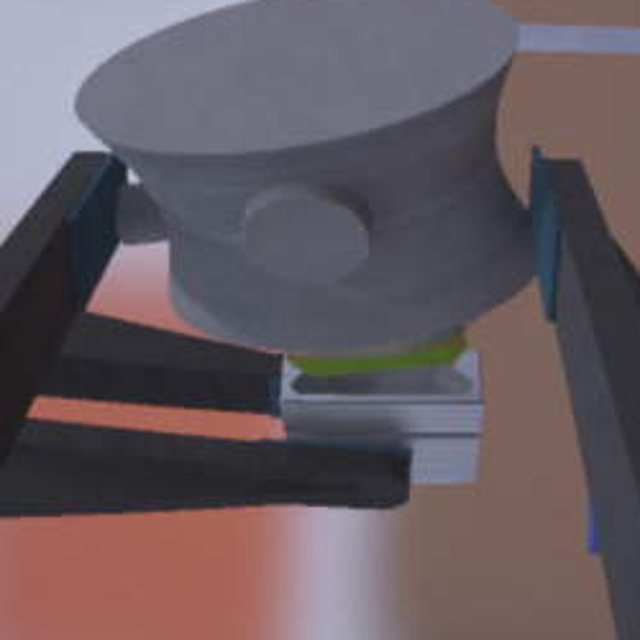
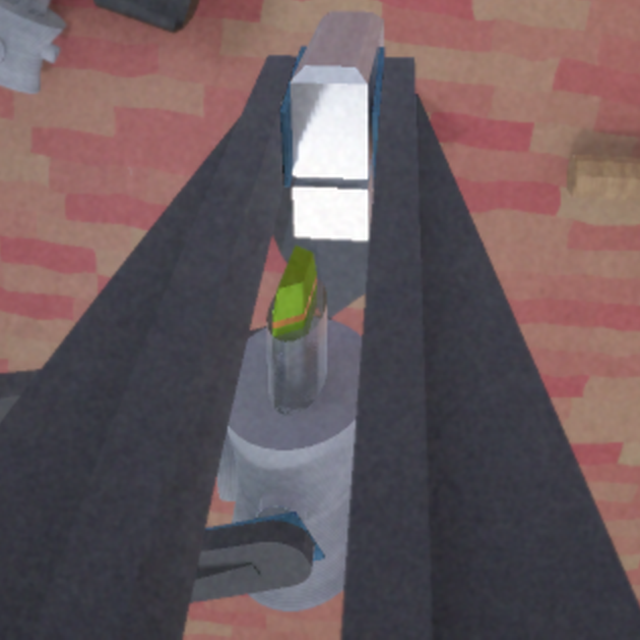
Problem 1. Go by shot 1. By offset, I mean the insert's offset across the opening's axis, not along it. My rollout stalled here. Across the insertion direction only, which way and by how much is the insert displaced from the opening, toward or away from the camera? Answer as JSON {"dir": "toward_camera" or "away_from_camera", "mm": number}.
{"dir": "toward_camera", "mm": 7.4}
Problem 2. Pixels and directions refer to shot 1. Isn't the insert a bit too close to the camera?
Yes
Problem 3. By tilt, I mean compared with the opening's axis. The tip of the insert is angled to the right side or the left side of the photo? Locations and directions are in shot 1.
It is angled to the right side.
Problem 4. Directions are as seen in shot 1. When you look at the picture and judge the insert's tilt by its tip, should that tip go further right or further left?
The tip should go further left.
